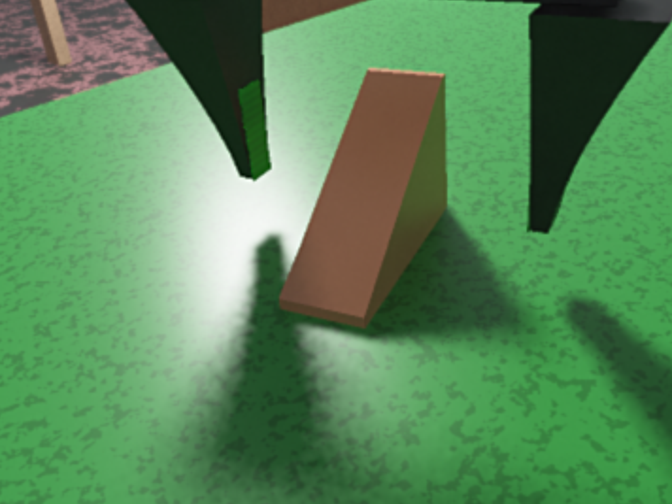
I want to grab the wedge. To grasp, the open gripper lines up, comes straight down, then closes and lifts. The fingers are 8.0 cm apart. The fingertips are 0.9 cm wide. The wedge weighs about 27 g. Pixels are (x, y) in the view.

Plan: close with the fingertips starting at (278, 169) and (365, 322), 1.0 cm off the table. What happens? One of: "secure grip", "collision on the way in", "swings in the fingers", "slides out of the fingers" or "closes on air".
slides out of the fingers
